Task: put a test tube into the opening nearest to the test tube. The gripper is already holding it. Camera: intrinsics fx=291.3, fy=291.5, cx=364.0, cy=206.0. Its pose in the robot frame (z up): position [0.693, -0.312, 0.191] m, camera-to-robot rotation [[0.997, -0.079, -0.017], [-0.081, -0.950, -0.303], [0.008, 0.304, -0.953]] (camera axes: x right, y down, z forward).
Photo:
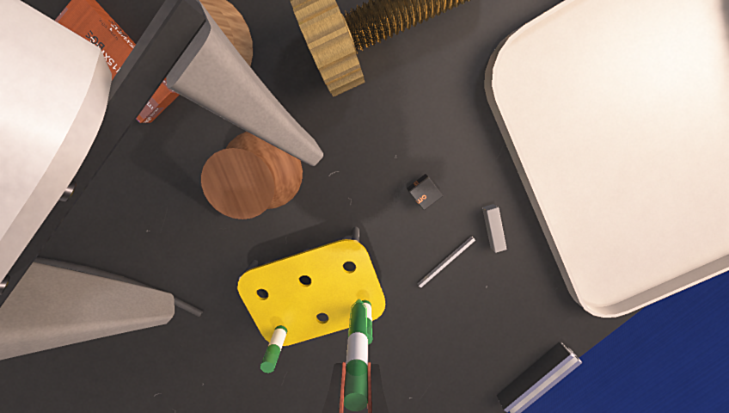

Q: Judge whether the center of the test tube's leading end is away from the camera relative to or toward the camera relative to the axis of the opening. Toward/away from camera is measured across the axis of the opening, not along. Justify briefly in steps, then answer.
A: Tip at (359, 300), opening at (349, 267)
Gap along the axis ≈ 38.0 mm
Pushed straight in, it lands at (359, 264)
Its miss has a component of 3.6 px toward the camera
Scale that way ≈ 1.39 px/mm
Offset = 3.6 / 1.39 = 2.6 mm
So: toward

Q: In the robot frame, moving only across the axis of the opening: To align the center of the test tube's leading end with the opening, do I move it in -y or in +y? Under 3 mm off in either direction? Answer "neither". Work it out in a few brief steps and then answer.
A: Move right ≈ -6.5 mm, along [0.99, -0.14, 0.00]
Move away from the camera ≈ 2.6 mm, along [-0.14, -0.99, 0.00]
y: -6.5 × -0.14 + 2.6 × -0.99 = -1.7 mm
So: neither

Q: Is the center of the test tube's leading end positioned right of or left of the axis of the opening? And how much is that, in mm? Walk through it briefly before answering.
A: Tip at (359, 300), opening at (349, 267)
Gap along the axis ≈ 38.0 mm
Pushed straight in, it lands at (359, 264)
Its miss has a component of 10.2 px right
Scale that way ≈ 1.56 px/mm
Offset = 10.2 / 1.56 = 6.5 mm
So: 6.5 mm right

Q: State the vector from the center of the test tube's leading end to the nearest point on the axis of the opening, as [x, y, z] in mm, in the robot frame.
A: [-6.8, -1.7, 0.0]

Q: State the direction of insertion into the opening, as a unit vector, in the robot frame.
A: [0.00, 0.00, -1.00]

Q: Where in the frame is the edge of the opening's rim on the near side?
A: (349, 261)

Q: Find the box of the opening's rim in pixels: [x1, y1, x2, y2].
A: [342, 261, 356, 273]

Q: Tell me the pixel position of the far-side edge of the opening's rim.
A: (348, 273)

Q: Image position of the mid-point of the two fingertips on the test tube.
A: (356, 368)

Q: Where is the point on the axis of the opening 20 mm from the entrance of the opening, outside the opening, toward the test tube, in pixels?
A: (347, 284)

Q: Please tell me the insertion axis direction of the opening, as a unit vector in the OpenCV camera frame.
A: [-0.01, -0.30, 0.95]

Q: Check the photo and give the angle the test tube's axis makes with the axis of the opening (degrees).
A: 1
